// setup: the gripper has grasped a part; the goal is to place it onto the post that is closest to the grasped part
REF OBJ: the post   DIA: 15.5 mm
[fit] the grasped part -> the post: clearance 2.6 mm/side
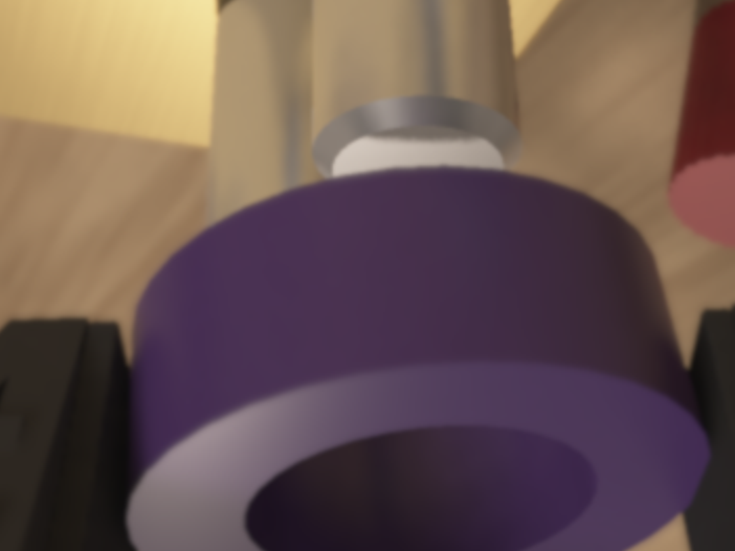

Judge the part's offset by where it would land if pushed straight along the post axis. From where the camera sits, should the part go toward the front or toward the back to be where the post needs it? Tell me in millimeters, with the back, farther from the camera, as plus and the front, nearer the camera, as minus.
+5 mm

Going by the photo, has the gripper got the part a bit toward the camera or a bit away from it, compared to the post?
A bit toward the camera, 5 mm.

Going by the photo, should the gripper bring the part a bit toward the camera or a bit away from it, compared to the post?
A bit away from the camera, 5 mm.

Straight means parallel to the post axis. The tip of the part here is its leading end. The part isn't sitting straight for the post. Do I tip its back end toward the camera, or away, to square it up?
Away

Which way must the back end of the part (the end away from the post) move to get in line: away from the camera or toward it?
Away from the camera

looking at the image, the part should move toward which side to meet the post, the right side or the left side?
the right side

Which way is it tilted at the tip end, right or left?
left

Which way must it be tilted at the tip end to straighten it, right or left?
right

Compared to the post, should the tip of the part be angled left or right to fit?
Right.
